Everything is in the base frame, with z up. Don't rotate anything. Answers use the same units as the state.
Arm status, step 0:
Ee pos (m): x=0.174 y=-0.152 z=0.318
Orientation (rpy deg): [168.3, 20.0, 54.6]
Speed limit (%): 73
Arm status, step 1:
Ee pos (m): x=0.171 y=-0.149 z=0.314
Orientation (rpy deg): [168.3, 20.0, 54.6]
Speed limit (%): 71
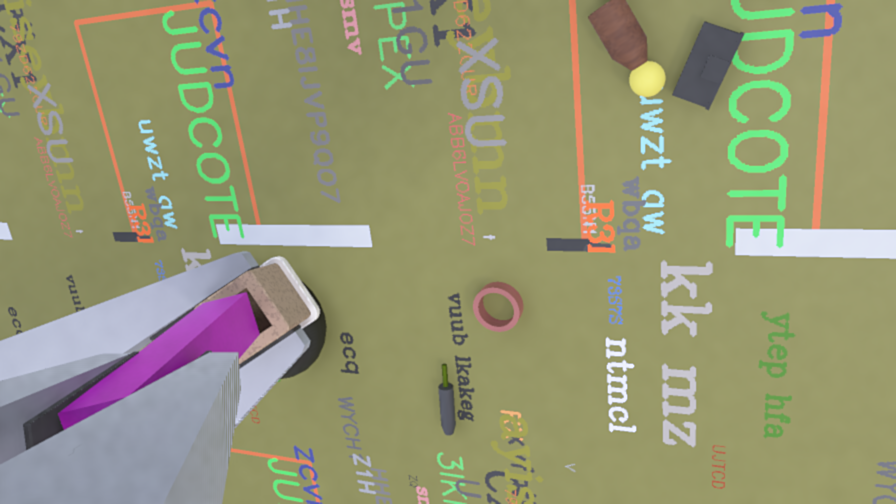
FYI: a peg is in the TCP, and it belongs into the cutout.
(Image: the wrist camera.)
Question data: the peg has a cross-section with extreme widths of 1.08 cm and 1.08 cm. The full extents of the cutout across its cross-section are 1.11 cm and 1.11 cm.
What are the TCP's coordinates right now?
x=0.171 y=-0.149 z=0.314
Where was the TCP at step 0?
x=0.174 y=-0.152 z=0.318
